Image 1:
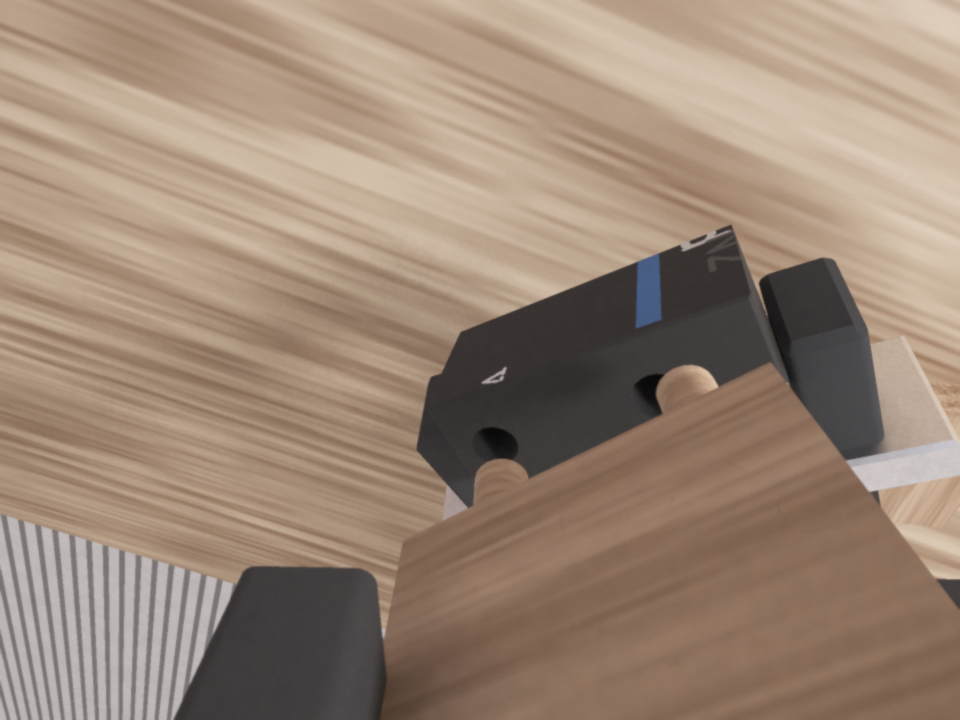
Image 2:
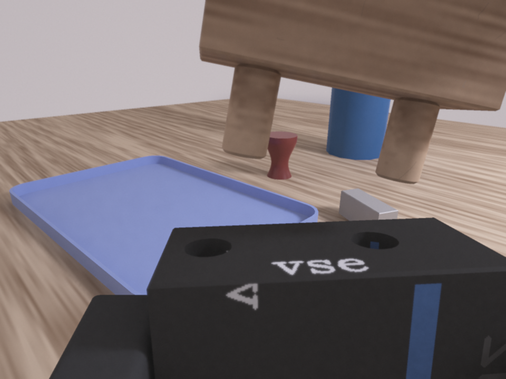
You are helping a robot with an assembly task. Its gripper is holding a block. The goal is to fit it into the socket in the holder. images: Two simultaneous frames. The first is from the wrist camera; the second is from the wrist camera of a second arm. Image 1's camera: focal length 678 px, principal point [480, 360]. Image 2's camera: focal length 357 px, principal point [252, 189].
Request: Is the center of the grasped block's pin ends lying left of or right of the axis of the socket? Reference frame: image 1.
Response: Right
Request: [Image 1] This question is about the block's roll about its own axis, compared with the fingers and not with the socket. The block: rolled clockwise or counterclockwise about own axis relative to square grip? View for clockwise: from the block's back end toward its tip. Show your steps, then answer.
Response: Across its tip, its midline runs from [480, 489] to [710, 376]
Square in the fingers, that would run from [460, 433] to [720, 437]
So it's rolled about 32° counterclockwise
Answer: Counterclockwise
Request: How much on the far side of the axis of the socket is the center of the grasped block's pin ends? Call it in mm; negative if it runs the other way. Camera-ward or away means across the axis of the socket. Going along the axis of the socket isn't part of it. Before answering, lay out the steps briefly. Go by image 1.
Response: Image 1: tip at [589, 435], socket at [572, 422]
Image 2: tip at [322, 167], socket at [292, 243]
Let g be the gap along the axis, d the offset away from image 1's camera, and s the offset to the right in image 1
s ≈ 3.1 mm
In image 1 it looks 1.6 mm out along the axis: 0.61 g + 0.79 d - 0.02 s = 1.6
In image 2 it looks 15.0 mm out along the axis: 0.93 g - 0.35 d - 0.13 s = 15.0
Solving: g = 13.4 mm, d = -8.3 mm
Answer: -8.3
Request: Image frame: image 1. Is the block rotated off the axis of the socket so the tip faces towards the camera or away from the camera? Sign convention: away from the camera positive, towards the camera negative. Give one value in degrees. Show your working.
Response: Tip at [589, 435]
30 mm back along its center line: [618, 580]
If it were straight, that would be at [571, 593]
The difference has a component of 17.5 px towards the camera
At about 5.75 px/mm, that's 17.5 / 5.75 = 3.0 mm
Its back end leans asin(3.0 / 30) = 6° that way, so its tip points away from the camera
Answer: 6
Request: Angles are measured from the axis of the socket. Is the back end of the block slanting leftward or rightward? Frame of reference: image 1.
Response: It slants rightward.
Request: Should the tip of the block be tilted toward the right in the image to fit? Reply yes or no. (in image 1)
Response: yes
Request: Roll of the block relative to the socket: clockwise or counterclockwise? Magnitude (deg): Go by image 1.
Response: Counterclockwise, 4 deg
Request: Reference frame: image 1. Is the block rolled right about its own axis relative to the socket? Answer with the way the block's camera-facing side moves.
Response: No
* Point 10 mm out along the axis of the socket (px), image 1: [566, 458]
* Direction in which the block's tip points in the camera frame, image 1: [0.03, -0.45, 0.89]
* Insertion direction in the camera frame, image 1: [0.20, -0.53, 0.82]
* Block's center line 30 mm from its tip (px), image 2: [359, 4]
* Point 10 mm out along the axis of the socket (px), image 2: [292, 192]
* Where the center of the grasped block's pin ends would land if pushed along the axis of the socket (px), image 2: [320, 231]
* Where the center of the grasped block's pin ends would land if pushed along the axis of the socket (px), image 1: [595, 386]
